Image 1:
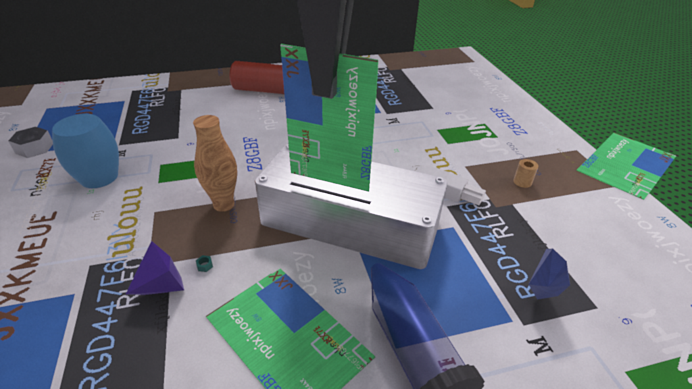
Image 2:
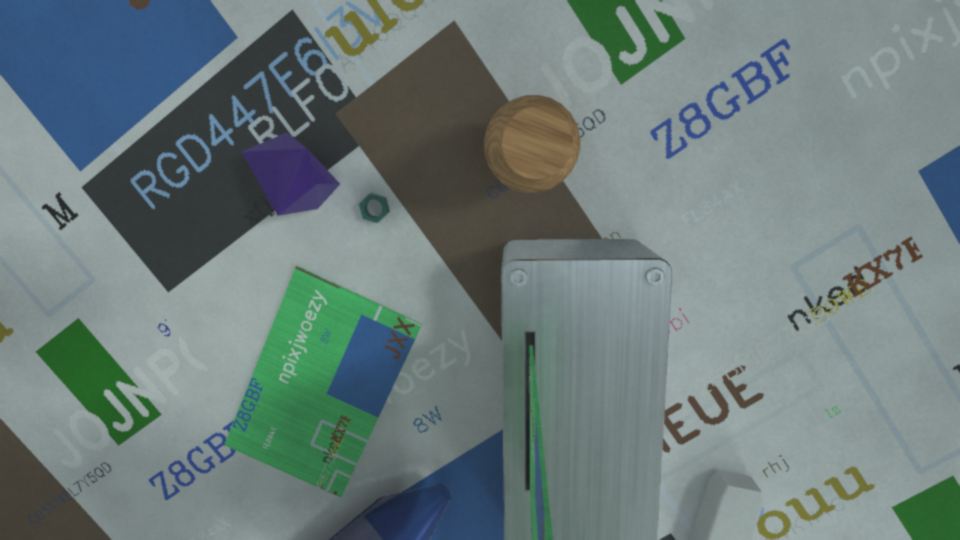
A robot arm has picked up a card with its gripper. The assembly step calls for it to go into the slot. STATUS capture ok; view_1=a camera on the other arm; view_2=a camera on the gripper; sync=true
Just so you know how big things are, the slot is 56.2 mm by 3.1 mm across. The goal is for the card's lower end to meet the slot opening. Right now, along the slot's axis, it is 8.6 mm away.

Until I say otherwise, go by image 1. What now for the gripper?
It's lined up and straight, so guide it straight in.
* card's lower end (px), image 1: (329, 182)
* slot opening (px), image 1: (329, 192)
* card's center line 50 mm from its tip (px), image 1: (328, 113)
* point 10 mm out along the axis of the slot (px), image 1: (329, 180)
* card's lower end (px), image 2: (531, 427)
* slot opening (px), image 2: (530, 414)
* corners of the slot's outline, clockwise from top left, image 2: (525, 333), (535, 333), (534, 490), (525, 490)
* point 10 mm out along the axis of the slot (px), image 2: (531, 429)
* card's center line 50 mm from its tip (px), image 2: (538, 535)
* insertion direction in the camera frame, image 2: [0.06, -0.21, 0.98]
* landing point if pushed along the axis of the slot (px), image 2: (530, 414)
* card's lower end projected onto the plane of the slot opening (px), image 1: (329, 192)
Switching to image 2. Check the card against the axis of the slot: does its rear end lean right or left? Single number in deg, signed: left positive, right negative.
0
